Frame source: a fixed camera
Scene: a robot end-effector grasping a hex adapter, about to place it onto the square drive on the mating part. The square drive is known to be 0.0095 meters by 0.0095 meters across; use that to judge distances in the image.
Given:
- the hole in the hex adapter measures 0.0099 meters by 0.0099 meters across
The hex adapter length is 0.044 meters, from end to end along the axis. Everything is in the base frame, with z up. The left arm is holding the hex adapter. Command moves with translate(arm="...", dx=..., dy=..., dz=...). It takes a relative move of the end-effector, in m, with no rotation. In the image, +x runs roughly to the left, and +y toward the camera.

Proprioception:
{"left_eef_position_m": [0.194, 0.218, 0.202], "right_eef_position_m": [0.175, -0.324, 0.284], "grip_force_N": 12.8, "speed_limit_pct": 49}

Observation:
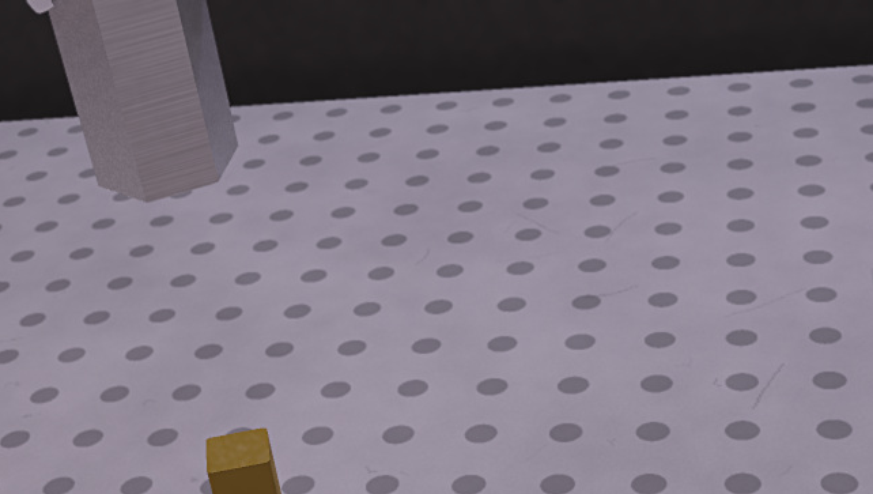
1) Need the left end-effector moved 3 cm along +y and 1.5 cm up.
translate(arm="left", dx=0.000, dy=0.030, dz=0.015)
